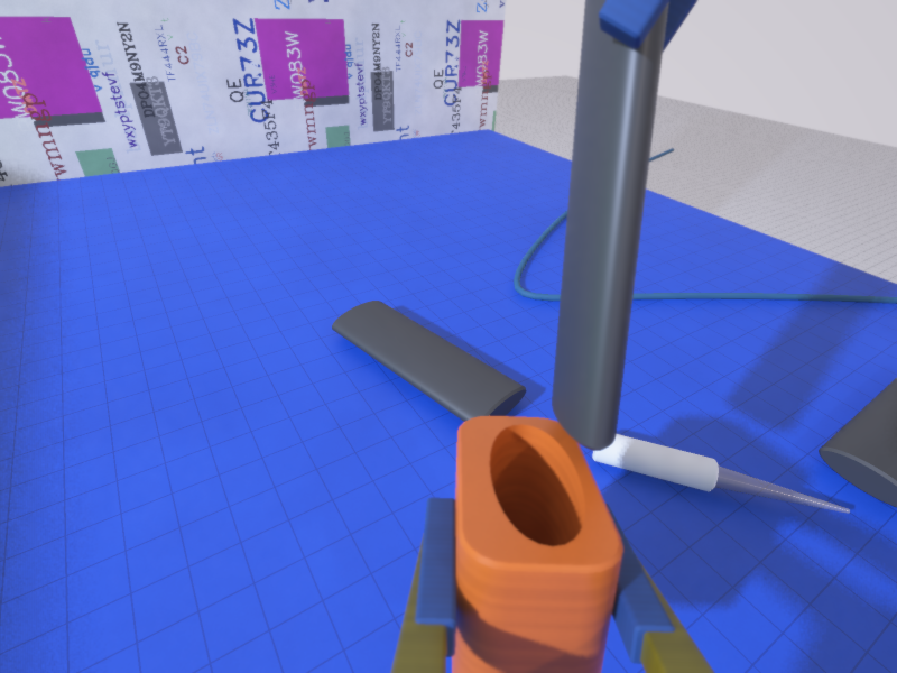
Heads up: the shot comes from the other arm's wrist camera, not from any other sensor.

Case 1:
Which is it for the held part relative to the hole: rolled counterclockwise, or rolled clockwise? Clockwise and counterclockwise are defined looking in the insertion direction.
Clockwise

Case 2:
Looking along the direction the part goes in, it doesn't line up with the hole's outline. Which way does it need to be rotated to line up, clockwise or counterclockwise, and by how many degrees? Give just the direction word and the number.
counterclockwise 3.7

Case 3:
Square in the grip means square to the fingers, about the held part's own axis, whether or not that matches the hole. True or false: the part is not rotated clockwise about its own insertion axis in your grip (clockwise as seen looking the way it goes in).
True

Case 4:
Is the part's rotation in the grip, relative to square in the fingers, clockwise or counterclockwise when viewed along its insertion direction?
Counterclockwise

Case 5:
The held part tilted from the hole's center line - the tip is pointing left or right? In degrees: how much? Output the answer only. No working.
1.2 degrees right

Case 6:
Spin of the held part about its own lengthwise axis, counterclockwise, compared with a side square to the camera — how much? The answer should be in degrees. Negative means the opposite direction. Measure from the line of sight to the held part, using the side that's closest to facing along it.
12.4

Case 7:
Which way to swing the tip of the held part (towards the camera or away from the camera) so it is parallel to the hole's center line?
Away

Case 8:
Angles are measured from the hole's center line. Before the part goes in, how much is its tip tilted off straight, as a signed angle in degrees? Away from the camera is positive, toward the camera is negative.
-4.3°

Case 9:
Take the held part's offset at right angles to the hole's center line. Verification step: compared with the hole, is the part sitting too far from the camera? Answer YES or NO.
YES

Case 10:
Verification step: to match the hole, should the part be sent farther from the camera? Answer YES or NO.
NO

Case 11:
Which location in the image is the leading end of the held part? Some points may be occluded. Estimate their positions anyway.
(581, 417)

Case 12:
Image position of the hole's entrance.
(534, 473)

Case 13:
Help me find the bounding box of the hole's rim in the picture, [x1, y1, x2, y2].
[489, 425, 585, 545]

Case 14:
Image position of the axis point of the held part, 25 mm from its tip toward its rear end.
(590, 319)

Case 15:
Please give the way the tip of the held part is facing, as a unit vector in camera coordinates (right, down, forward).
[-0.03, 0.97, 0.25]

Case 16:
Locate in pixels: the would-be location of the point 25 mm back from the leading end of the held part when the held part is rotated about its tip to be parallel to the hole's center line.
(593, 322)

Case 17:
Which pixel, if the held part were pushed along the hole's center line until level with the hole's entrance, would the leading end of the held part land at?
(578, 435)
